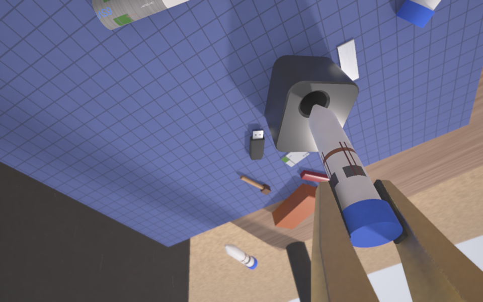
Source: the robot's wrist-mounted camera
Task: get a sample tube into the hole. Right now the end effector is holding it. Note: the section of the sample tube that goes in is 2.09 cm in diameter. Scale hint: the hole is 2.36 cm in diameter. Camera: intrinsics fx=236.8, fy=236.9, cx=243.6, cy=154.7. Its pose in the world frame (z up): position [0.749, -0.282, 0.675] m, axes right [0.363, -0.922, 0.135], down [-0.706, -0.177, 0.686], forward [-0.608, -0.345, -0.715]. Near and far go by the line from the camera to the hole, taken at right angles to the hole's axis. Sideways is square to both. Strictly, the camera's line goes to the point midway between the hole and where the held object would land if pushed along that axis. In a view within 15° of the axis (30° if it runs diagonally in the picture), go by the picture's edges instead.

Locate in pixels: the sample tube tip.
[315, 107]
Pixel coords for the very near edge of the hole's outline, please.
[308, 95]
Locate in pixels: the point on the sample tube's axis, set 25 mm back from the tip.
[323, 124]
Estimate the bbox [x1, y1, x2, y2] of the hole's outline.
[300, 92, 327, 116]
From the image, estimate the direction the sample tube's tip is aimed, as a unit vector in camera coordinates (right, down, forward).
[-0.03, -0.69, 0.73]
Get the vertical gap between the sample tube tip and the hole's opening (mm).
5.1 mm
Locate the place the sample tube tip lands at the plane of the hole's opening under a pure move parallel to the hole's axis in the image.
[313, 104]
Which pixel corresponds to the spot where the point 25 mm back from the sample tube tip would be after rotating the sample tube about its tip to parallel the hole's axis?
[327, 125]
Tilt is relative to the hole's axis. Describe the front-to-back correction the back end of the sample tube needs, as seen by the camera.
Leaning away from the camera
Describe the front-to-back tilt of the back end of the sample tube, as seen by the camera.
Leaning toward the camera
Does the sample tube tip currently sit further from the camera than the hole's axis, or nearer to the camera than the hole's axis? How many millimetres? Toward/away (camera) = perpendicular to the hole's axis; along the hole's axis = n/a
Nearer, 1.0 mm
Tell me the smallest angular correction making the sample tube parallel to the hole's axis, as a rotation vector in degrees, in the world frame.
[6, 2, 0]
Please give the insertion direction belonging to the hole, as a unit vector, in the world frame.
[0.00, 0.00, -1.00]
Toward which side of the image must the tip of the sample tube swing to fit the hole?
Left
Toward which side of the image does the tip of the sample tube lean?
Right
